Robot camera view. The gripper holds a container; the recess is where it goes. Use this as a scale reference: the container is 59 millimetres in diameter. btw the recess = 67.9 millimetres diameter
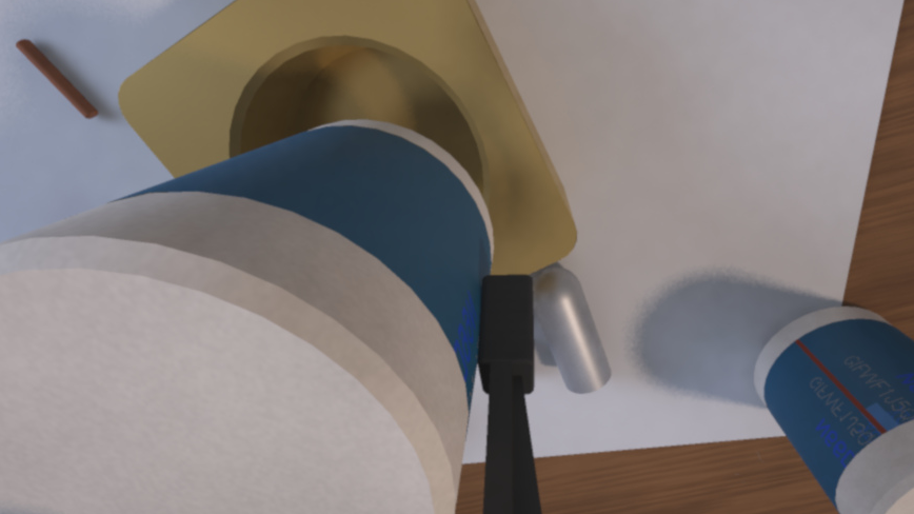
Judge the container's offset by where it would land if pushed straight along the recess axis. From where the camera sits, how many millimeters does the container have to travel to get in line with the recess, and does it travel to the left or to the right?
8.3 mm, to the left

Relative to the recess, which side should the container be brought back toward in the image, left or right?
Left

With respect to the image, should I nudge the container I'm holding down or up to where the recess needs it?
up

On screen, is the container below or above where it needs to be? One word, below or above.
below

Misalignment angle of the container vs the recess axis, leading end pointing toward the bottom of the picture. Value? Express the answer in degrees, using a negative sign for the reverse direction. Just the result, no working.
0
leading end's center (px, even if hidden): x=379, y=239
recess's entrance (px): x=361, y=182
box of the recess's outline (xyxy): [237, 45, 482, 290]
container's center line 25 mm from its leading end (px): x=346, y=282
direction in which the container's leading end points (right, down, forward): [0.02, -0.45, 0.89]
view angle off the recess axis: 23°
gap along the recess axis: 16.4 mm
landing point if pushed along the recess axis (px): x=395, y=219
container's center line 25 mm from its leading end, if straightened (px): x=346, y=282
